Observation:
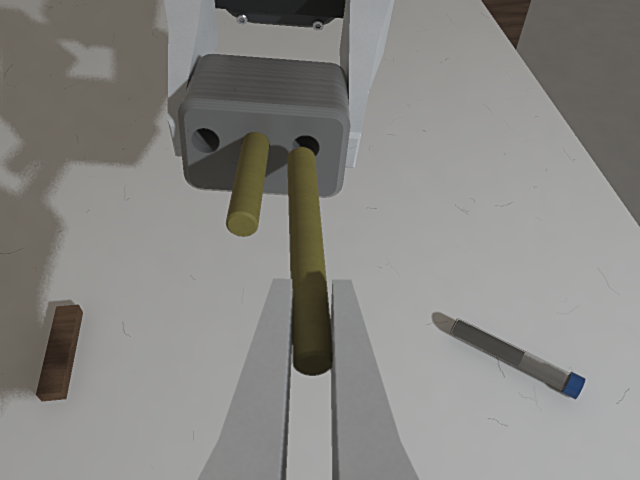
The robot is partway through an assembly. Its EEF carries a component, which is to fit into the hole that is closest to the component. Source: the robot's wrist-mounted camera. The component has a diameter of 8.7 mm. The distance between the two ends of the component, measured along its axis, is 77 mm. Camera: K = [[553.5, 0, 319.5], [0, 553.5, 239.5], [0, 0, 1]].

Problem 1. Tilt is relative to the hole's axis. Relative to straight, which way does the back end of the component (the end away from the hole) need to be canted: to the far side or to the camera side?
Camera side
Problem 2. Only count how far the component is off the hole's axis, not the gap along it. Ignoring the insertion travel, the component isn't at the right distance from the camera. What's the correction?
Move it farther from the camera.
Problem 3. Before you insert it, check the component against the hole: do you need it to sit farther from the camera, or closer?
Farther
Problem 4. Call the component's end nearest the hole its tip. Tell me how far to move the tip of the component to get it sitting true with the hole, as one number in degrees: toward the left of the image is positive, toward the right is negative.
-3°
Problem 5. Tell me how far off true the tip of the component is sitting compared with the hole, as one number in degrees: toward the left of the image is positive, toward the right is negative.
3°
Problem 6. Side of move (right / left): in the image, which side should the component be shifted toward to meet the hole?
Right
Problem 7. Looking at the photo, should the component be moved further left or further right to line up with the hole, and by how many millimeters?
Further right, 1.2 mm
